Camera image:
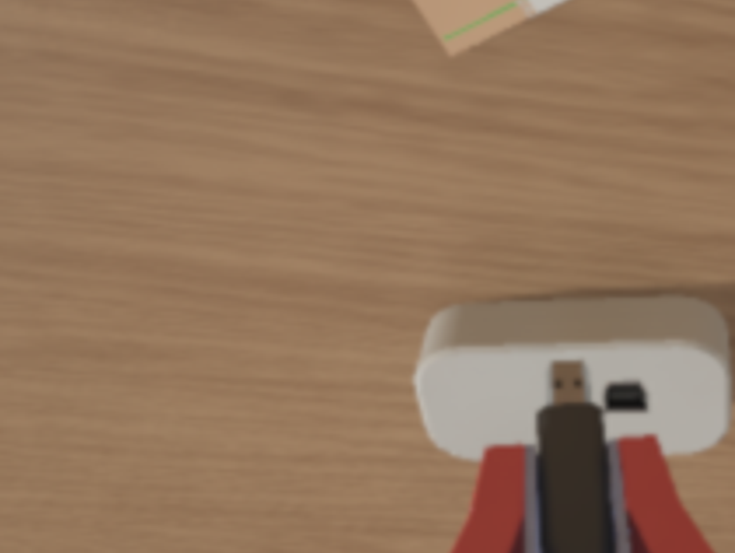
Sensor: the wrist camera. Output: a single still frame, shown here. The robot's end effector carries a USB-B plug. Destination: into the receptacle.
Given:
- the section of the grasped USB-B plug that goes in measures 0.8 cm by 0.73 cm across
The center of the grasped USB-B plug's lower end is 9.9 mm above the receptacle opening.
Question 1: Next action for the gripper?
Tilt the USB-B plug's back end 7° left and 7° to the near side, pivoting on its tip. Turn it 3° counterclockwise, as seen from its back end. Shift the USB-B plug 11.1 mm right and 14.1 mm to the far side. Then guide it straight in.
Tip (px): (567, 372)
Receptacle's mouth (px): (625, 397)
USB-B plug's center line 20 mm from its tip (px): (572, 462)
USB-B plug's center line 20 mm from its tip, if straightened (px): (559, 452)
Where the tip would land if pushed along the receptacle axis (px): (571, 338)
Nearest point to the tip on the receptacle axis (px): (623, 432)
